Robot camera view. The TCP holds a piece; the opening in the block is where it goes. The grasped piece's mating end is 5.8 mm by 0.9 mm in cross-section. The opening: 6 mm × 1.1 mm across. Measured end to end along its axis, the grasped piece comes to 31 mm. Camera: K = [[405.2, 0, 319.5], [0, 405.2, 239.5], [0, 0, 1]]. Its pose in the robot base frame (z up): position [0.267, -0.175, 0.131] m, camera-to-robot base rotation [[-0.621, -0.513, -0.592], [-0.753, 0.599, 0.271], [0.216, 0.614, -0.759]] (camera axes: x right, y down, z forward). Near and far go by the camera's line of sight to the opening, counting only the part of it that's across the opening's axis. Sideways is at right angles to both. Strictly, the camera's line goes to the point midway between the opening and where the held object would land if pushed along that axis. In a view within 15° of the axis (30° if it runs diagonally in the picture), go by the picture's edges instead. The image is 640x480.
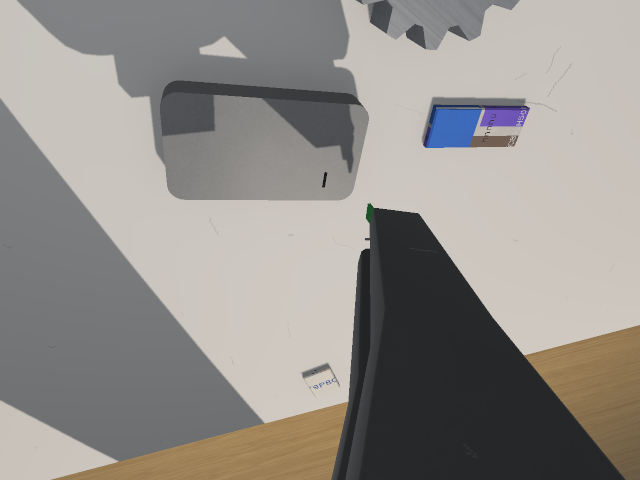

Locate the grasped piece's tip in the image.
(367, 210)

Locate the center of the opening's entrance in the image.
(324, 179)

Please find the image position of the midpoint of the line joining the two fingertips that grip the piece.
(386, 237)

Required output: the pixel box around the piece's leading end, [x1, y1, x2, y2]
[365, 202, 370, 218]

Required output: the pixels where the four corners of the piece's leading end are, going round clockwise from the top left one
(367, 202), (370, 202), (368, 218), (365, 218)

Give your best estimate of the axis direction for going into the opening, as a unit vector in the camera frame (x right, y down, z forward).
[-0.22, -0.61, 0.76]

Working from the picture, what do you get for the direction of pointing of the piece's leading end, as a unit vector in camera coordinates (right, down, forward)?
[-0.23, -0.51, 0.83]

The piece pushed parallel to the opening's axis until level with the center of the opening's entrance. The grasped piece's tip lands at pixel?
(356, 190)

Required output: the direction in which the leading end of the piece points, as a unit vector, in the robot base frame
[-0.09, 0.09, -0.99]

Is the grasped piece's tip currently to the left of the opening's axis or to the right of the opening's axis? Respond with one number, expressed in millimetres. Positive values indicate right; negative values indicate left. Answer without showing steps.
8.6

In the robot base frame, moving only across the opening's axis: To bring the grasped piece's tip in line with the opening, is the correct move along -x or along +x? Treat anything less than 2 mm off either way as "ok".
+x

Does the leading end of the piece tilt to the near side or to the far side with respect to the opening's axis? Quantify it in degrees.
Far side, 6°

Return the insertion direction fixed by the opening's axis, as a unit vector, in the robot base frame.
[0.00, 0.00, -1.00]

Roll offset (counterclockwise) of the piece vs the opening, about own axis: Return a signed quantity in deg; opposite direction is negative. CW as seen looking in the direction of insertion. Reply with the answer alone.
3

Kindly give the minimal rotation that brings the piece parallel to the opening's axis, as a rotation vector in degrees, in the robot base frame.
[-5, -5, 0]

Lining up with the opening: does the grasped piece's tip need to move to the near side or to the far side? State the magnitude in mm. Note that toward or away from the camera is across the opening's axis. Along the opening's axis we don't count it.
Near side, 10.5 mm

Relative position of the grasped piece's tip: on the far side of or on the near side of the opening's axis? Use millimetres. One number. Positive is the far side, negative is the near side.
10.5

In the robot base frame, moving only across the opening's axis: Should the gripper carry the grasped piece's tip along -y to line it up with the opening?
No
